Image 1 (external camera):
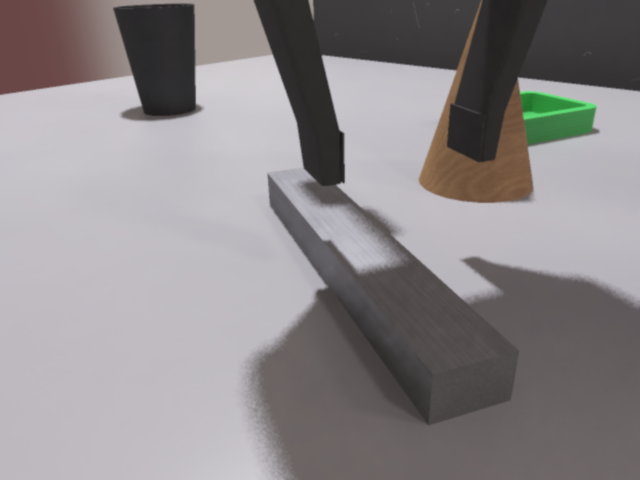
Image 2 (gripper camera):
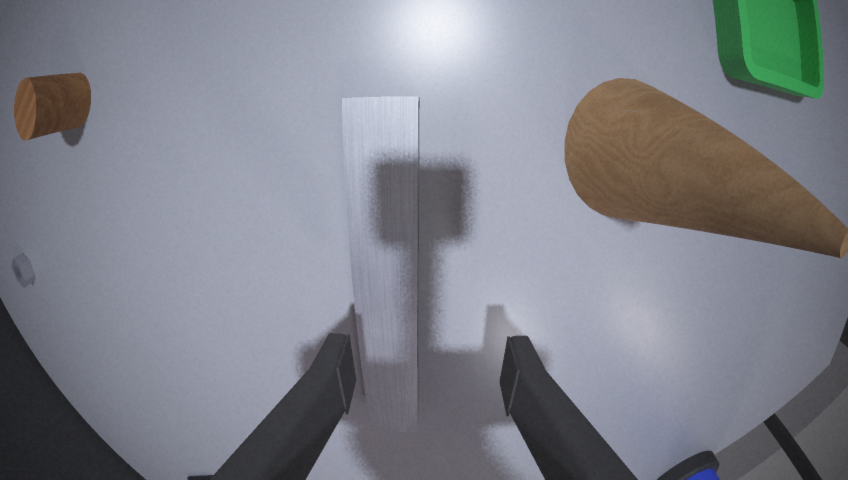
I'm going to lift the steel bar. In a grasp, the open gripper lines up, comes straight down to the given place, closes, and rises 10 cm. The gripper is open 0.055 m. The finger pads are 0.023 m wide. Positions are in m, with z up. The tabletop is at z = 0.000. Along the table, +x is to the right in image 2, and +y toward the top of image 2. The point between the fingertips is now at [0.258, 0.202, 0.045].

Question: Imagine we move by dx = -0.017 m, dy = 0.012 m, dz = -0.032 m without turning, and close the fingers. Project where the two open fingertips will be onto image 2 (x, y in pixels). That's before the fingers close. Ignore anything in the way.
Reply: [327, 286] and [454, 289]

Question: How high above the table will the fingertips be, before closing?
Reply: 0.013 m

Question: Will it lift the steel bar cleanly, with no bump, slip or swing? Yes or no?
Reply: Yes
